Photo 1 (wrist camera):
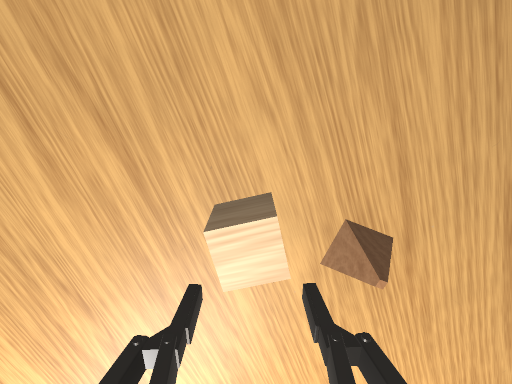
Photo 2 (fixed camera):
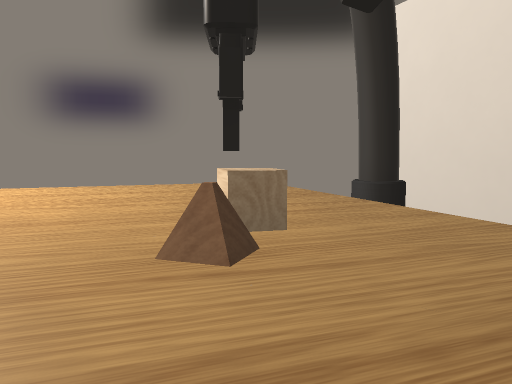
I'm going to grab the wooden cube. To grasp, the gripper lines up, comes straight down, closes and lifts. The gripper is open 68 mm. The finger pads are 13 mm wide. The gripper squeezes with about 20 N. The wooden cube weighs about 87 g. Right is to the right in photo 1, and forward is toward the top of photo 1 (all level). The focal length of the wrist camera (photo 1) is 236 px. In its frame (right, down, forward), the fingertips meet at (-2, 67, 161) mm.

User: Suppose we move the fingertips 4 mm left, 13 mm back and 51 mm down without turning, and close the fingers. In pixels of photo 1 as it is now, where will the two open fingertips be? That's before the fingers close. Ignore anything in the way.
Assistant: (210, 263) and (285, 262)

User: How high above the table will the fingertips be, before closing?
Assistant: 18 mm

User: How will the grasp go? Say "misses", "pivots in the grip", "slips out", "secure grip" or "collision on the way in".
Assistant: slips out

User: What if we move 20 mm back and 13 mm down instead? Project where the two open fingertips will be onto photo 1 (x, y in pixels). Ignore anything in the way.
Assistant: (207, 300) and (297, 299)

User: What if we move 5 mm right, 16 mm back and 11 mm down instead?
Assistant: (213, 297) and (304, 297)

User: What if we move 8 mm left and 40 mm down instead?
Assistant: (202, 257) and (282, 256)

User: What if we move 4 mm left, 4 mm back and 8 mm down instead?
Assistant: (199, 288) and (294, 287)
